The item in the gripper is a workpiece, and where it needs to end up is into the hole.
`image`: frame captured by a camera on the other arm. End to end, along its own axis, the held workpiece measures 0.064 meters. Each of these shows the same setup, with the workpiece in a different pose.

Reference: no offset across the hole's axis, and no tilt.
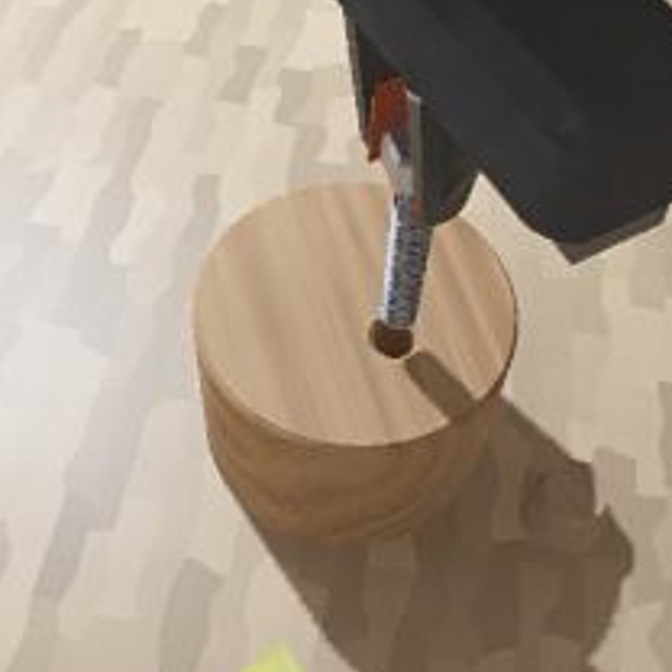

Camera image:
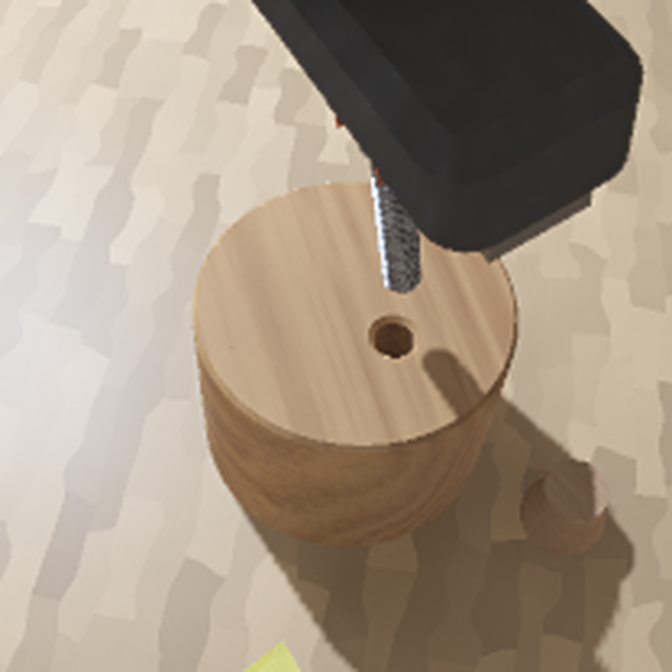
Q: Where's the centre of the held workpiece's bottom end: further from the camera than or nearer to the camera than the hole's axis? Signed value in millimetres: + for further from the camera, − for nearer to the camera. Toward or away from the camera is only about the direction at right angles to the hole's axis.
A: 6
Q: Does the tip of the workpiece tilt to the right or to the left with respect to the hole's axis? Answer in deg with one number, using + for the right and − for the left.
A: 8
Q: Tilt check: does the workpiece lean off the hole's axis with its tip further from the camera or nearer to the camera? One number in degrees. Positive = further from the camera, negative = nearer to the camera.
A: 3
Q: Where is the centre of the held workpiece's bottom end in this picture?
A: (402, 278)
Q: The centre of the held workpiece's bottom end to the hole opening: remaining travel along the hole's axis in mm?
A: 18 mm

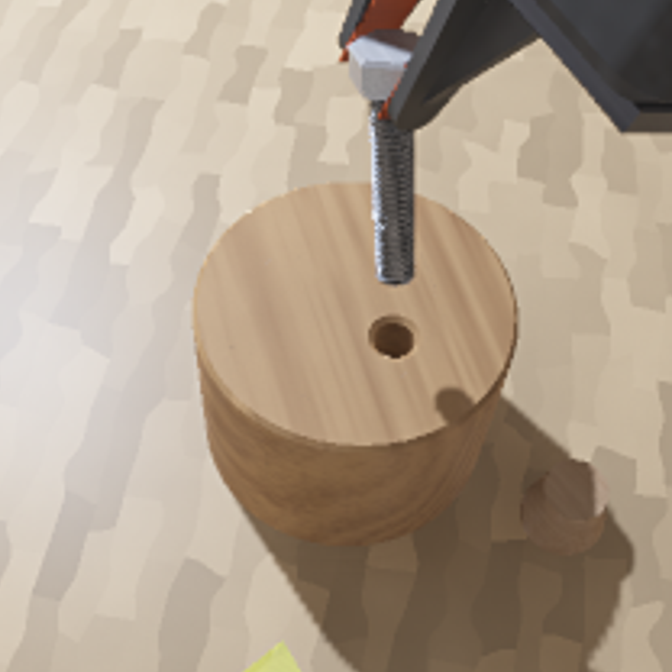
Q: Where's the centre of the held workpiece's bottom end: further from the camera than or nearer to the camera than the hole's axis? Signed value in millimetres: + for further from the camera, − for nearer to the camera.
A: 1
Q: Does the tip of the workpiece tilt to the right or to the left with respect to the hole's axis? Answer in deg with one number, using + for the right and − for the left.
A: 7
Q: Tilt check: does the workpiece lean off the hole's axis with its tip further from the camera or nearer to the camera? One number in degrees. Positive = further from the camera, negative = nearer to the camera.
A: -10
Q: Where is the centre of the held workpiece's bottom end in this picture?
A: (395, 274)
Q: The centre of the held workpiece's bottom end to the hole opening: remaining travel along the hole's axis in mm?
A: 27 mm
